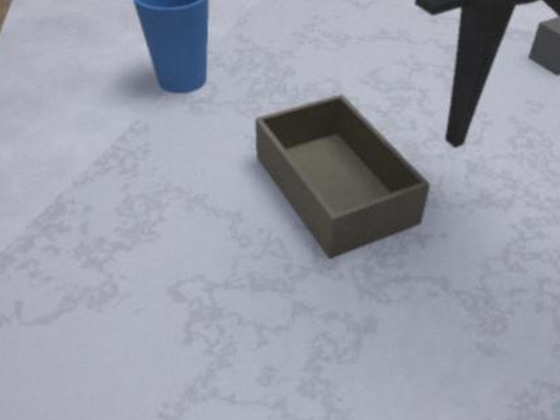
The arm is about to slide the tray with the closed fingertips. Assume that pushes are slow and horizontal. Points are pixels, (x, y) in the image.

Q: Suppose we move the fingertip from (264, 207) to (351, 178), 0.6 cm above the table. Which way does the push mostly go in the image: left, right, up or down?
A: right

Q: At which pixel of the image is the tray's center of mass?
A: (335, 175)

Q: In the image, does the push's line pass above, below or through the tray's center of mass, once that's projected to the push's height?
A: Through it

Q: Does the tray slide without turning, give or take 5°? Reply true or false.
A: true
